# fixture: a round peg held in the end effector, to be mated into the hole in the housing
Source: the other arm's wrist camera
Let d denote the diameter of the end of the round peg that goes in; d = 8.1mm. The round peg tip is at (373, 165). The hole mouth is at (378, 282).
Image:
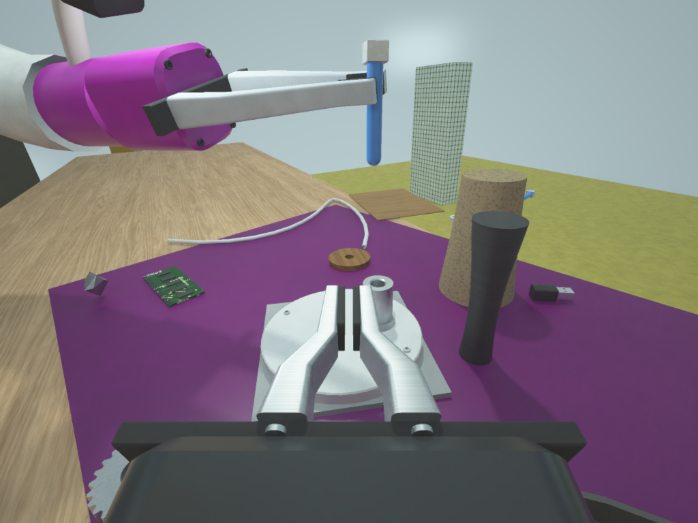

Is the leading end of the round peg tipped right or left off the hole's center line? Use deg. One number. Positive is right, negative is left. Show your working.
Leading end at (373, 165)
50 mm back along its center line: (375, 60)
If it were straight, that would be at (373, 59)
The difference has a component of 1.3 px right
At about 2.06 px/mm, that's 1.3 / 2.06 = 0.6 mm
Its back end leans asin(0.6 / 50) = 1° that way, so its leading end points left
Answer: -1
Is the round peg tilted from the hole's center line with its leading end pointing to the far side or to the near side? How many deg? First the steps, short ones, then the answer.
If it were straight, the round peg would be seen about 79° from end-on
It's seen about 82° from end-on
Its back end leans 82 - 79 = 3° to the far side, so its leading end points to the near side
Answer: Near side, 3 deg
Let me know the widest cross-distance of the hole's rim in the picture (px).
15 px
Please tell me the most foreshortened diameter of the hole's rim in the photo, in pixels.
8 px
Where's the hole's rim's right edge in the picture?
(385, 282)
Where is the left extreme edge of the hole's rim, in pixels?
(370, 282)
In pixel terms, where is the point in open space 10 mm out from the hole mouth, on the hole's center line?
(378, 269)
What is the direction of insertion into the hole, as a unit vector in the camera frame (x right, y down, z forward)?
[0.03, 0.89, 0.45]
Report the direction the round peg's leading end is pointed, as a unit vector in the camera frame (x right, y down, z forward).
[0.02, 0.92, 0.40]
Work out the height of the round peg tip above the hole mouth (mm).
75.3 mm
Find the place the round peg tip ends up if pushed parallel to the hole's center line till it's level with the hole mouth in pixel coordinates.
(373, 283)
